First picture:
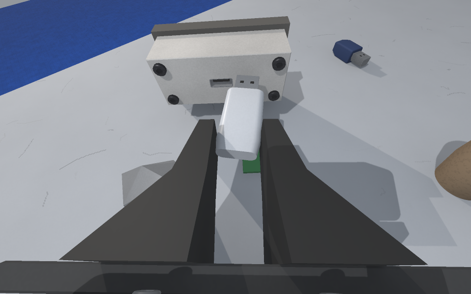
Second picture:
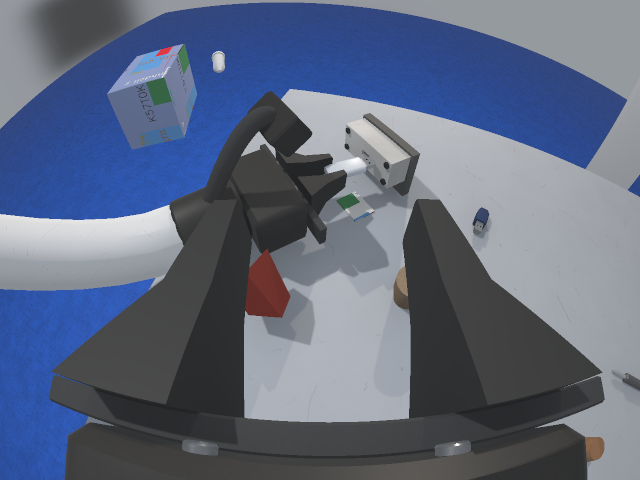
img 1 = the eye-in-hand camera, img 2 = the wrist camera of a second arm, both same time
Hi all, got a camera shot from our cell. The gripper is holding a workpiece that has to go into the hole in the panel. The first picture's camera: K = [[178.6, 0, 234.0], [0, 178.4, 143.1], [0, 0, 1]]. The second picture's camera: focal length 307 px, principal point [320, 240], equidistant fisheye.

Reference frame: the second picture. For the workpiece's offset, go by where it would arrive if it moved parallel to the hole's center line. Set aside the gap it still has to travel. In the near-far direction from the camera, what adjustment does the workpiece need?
Move it farther from the camera.
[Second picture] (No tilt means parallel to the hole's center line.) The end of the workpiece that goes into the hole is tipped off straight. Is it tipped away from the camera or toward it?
toward
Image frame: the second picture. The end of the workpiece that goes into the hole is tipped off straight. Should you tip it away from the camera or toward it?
away
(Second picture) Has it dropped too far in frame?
Yes
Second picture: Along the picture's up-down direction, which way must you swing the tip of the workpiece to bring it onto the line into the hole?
Upward
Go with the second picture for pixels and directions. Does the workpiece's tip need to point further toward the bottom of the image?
No
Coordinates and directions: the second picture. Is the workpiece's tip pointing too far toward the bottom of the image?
Yes
